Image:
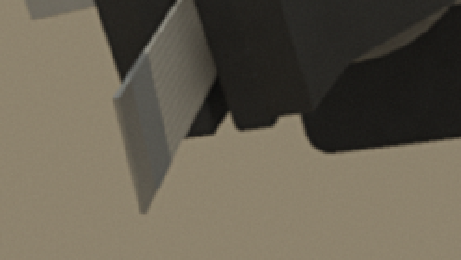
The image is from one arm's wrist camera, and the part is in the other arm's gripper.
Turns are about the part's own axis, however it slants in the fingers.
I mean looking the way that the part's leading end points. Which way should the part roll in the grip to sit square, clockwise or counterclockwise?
Clockwise
